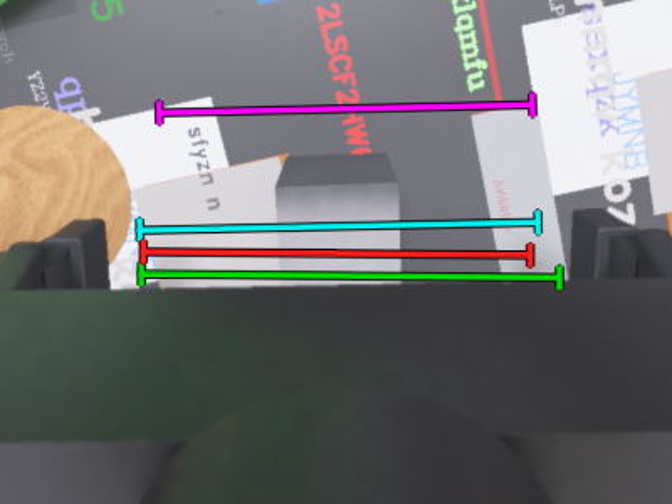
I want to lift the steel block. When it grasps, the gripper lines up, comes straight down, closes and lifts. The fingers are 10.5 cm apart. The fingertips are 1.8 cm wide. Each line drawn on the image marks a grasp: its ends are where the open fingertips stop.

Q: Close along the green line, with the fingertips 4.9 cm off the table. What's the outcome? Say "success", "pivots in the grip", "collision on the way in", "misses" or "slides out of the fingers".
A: misses
